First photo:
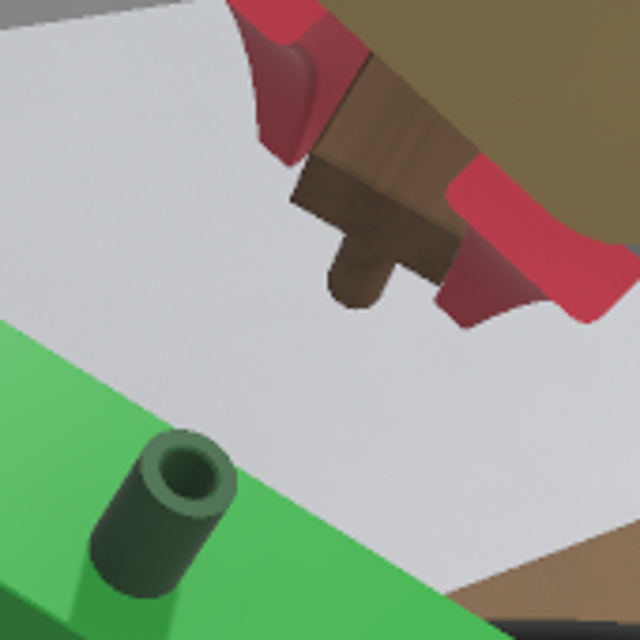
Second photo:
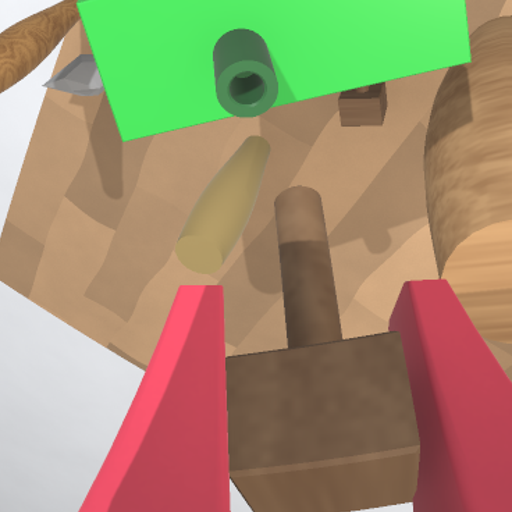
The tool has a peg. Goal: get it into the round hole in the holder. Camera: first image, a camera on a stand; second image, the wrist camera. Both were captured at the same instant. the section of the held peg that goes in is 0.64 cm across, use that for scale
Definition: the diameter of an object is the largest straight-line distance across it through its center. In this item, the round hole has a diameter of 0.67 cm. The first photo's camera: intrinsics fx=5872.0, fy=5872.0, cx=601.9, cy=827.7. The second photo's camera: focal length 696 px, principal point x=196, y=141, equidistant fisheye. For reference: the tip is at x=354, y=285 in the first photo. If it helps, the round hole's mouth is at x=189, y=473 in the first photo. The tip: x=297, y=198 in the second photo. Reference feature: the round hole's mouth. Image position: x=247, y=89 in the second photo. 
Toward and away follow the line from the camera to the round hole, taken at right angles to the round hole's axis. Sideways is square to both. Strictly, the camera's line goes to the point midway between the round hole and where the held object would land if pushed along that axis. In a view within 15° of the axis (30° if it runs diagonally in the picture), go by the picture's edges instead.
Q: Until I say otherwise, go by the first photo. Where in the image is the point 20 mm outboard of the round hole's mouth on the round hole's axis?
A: x=249, y=379

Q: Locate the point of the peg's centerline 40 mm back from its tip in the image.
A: x=425, y=128

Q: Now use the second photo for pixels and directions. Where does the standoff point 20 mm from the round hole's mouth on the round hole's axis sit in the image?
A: x=256, y=139

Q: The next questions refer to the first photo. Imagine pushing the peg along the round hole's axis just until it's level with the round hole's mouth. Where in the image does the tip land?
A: x=224, y=484

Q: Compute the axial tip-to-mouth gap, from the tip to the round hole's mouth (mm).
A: 41.4 mm

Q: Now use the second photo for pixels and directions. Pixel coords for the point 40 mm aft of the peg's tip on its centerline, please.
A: x=330, y=488

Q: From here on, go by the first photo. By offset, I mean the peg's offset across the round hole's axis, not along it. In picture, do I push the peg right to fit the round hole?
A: No

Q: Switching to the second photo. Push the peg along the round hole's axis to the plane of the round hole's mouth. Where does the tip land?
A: x=266, y=78

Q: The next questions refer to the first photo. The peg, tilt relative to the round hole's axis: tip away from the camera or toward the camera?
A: away

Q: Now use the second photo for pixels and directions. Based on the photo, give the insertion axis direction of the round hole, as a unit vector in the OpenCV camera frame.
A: [-0.01, -0.47, 0.88]
